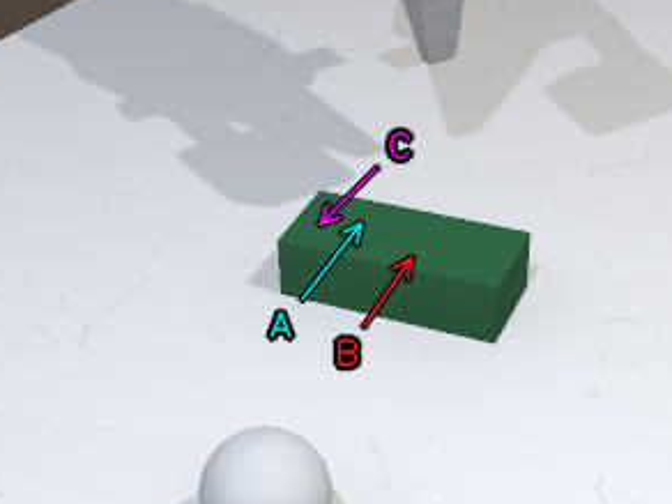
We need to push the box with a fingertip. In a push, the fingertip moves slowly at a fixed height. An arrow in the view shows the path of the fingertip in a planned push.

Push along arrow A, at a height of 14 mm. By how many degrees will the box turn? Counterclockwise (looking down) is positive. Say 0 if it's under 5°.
-47
